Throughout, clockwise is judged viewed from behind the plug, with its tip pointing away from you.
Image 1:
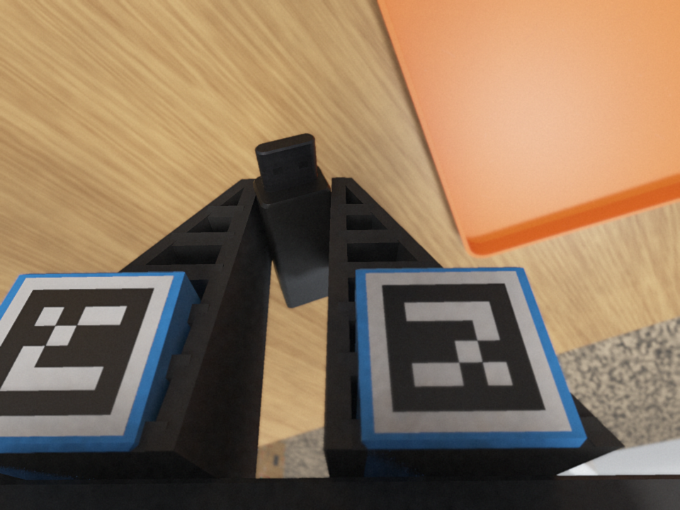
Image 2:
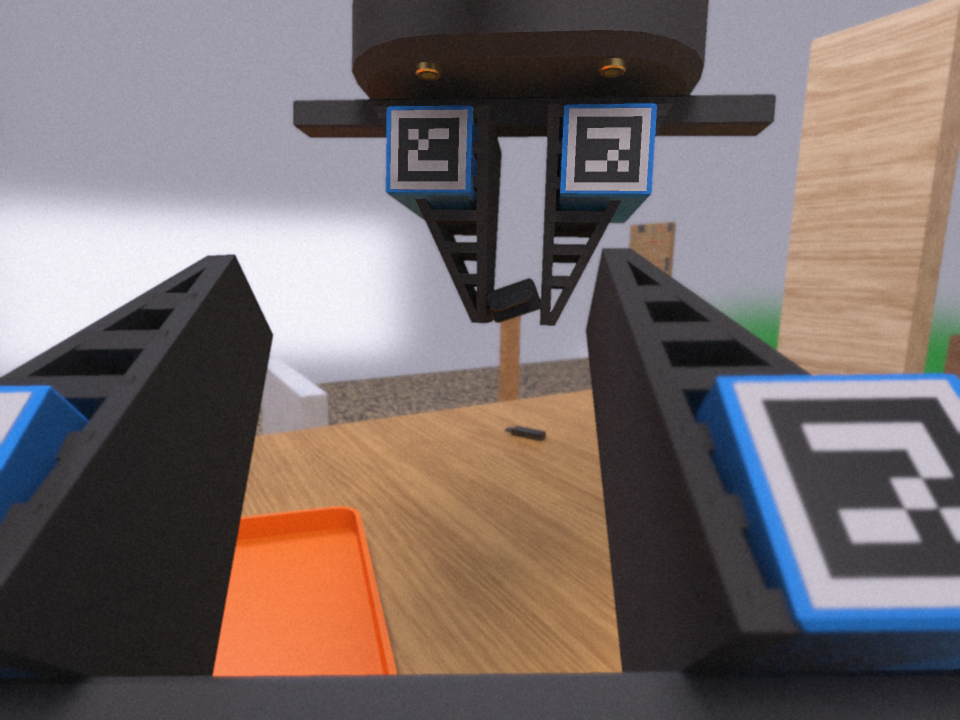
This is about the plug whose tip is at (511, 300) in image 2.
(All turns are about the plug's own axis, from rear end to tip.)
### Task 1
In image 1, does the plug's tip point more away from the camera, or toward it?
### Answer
Toward
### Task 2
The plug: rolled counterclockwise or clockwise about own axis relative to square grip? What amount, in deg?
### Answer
21 deg clockwise
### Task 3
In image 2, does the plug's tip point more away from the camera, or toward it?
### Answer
Toward
